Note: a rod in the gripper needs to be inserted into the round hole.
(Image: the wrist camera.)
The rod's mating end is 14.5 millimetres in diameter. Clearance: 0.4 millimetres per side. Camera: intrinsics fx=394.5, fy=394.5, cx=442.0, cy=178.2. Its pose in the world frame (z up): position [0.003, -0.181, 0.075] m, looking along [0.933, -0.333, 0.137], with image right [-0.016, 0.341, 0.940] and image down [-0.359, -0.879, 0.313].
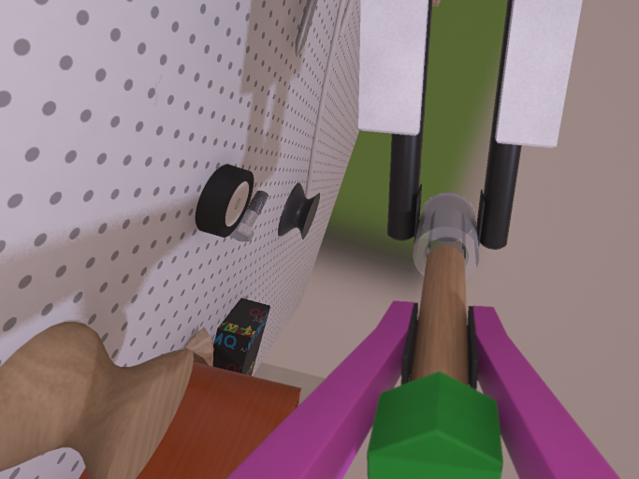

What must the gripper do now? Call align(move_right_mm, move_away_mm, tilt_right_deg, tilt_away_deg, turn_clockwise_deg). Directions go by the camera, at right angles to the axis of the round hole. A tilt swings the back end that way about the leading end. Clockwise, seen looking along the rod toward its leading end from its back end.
align(0.0, 0.0, 0, 0, 0)

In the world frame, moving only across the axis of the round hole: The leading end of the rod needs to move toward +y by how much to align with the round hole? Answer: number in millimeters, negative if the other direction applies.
0.0

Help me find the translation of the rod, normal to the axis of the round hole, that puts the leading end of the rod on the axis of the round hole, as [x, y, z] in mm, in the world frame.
[0.0, 0.0, 0.0]

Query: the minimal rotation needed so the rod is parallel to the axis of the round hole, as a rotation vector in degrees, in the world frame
[0, 0, 0]

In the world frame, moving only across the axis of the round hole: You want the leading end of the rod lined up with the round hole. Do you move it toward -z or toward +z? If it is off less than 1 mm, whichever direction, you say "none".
none

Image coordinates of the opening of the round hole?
(446, 256)

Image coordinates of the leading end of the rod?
(445, 262)

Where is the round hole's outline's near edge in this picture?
(446, 238)

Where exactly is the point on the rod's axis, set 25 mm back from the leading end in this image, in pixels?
(443, 305)

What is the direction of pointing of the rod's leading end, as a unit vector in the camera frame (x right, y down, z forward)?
[0.04, -0.34, 0.94]

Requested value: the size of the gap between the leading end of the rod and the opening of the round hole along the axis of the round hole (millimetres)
4.4

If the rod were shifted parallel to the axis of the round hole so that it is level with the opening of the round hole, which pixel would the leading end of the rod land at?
(446, 256)
